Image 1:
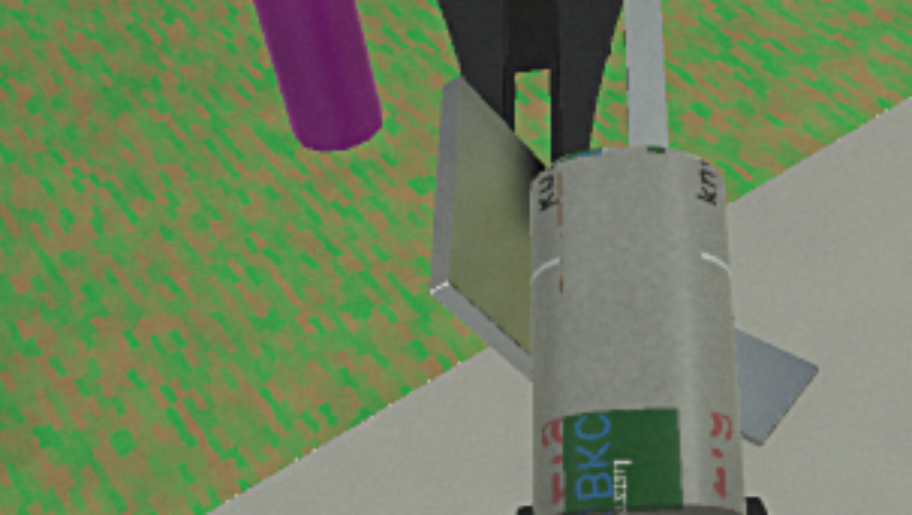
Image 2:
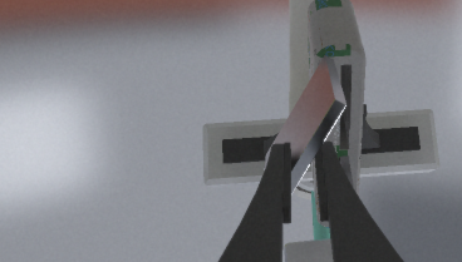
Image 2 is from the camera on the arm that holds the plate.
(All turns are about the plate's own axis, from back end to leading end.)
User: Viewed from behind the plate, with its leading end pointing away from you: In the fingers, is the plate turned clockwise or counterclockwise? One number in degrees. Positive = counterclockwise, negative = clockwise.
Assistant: -32
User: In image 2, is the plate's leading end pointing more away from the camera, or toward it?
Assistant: away
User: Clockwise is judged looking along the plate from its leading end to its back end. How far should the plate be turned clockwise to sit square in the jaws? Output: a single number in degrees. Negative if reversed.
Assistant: 32
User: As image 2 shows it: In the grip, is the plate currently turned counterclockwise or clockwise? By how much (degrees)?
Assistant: 32° clockwise
